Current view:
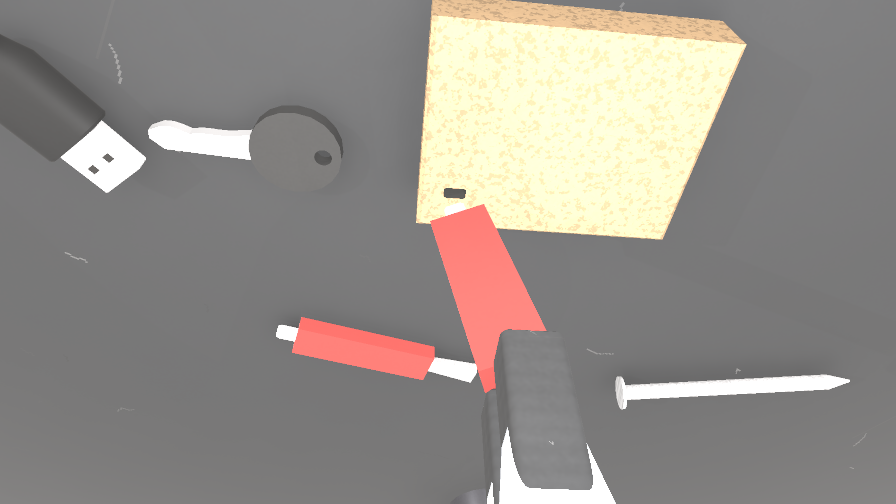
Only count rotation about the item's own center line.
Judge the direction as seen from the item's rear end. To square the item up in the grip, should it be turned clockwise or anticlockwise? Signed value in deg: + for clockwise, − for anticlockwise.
+18
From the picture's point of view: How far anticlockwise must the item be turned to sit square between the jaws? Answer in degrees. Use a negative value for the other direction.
-18
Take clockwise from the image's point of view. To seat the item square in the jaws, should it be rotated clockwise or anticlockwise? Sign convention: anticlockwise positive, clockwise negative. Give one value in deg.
-18
